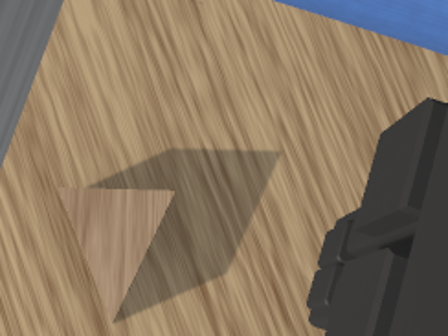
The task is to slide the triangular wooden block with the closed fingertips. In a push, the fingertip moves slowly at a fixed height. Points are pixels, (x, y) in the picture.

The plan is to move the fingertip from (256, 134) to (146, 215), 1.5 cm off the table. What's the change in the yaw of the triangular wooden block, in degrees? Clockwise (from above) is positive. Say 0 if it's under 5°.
0
